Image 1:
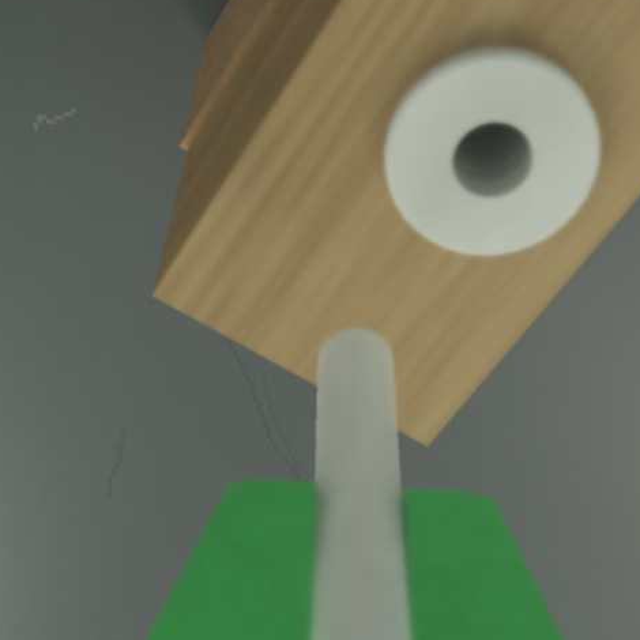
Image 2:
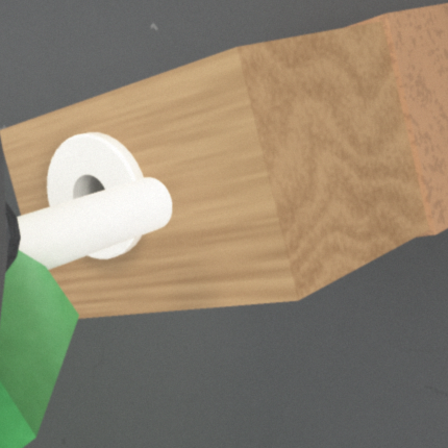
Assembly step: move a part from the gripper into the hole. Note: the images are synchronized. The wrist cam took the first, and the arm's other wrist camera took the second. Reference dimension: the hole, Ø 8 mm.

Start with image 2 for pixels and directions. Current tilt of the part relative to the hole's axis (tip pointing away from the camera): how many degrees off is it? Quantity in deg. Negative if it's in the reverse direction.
0.0
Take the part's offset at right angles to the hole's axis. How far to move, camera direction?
21.6 mm away from the camera.
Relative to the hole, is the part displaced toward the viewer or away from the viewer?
Toward the viewer
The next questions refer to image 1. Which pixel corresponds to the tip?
(355, 360)
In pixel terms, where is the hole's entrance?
(492, 160)
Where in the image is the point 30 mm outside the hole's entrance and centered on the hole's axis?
(528, 306)
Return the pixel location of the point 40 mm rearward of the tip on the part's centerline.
(360, 631)
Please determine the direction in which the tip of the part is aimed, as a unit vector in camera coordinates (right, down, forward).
[0.03, -0.58, 0.82]
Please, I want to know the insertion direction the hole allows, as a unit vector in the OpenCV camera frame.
[0.03, -0.58, 0.82]
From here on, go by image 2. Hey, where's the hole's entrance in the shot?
(90, 198)
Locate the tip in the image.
(151, 203)
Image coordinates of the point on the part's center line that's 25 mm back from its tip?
(22, 247)
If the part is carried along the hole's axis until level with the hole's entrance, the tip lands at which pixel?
(194, 188)
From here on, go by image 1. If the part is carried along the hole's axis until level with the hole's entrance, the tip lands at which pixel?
(354, 311)
